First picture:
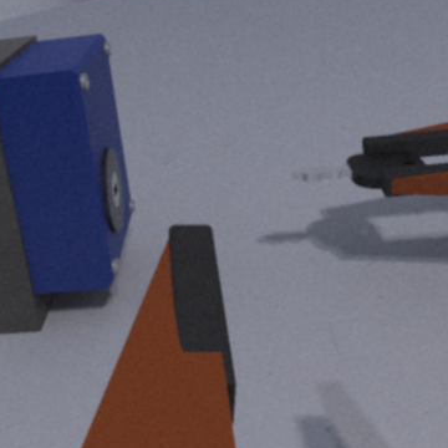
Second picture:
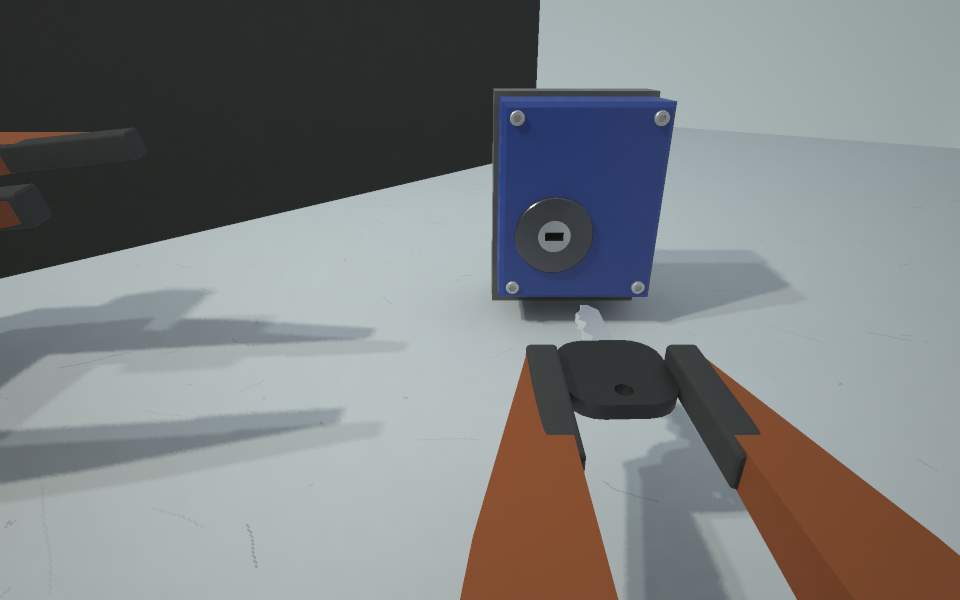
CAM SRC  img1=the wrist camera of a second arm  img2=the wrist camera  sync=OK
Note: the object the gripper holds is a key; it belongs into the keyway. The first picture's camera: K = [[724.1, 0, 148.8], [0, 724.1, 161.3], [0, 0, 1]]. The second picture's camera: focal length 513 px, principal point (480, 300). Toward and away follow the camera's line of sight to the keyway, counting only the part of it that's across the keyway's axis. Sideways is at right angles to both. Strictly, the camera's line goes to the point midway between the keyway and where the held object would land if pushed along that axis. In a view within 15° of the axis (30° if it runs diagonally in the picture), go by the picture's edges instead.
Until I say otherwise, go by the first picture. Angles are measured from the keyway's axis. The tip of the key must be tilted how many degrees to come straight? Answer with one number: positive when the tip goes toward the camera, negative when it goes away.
-3°

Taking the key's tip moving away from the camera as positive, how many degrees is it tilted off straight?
-3°

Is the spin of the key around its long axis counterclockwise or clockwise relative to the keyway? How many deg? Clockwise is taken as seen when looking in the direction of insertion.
0°

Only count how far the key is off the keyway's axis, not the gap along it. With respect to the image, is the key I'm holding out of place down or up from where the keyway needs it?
down
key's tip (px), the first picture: (293, 175)
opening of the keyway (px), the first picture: (115, 189)
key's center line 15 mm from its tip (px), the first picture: (337, 172)
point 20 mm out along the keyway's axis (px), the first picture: (171, 184)
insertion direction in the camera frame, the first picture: [-0.99, 0.10, 0.13]
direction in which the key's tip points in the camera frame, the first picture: [-0.99, 0.07, 0.08]
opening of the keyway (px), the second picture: (554, 236)
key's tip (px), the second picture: (583, 309)
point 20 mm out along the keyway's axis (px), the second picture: (561, 254)
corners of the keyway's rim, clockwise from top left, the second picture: (545, 232), (563, 232), (563, 240), (544, 240)
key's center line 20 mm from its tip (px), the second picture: (600, 348)
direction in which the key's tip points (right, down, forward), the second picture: [-0.04, -0.46, 0.89]
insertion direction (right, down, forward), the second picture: [0.00, -0.42, 0.91]
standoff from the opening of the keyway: 62 mm
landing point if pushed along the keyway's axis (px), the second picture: (554, 238)
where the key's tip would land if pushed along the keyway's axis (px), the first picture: (115, 192)
